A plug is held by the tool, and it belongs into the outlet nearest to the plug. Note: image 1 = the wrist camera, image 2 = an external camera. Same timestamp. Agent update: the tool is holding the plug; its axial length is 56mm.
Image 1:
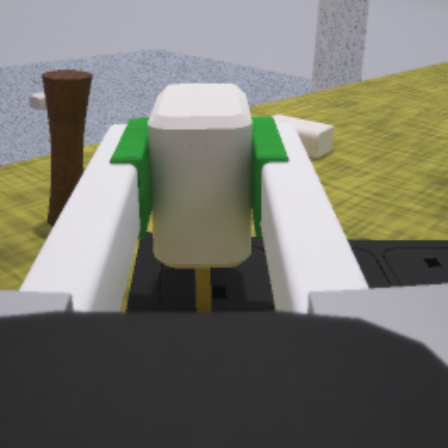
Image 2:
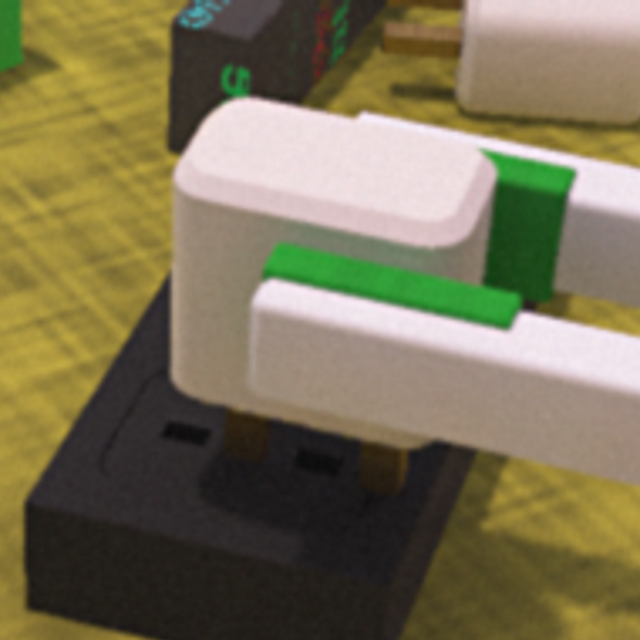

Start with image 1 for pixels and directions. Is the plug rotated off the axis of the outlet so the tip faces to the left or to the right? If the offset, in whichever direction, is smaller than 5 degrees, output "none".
none

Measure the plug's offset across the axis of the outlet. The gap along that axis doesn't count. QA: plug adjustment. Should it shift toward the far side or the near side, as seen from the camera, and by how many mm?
Far side, 11.5 mm

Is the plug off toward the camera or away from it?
toward

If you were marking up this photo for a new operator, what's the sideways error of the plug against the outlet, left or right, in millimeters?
Left, 3.5 mm

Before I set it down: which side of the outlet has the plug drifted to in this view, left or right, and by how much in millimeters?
Left, 3.5 millimeters
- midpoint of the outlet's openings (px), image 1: (216, 273)
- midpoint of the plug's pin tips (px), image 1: (204, 288)
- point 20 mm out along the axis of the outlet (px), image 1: (220, 214)
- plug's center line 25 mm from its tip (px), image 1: (202, 209)
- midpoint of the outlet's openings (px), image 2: (251, 446)
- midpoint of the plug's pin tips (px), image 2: (313, 470)
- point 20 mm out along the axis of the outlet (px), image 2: (258, 339)
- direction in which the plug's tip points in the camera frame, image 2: [-0.01, 0.66, 0.75]
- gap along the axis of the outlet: 1.2 mm
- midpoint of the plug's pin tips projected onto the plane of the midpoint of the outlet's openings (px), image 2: (312, 476)
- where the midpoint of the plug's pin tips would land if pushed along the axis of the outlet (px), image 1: (204, 291)
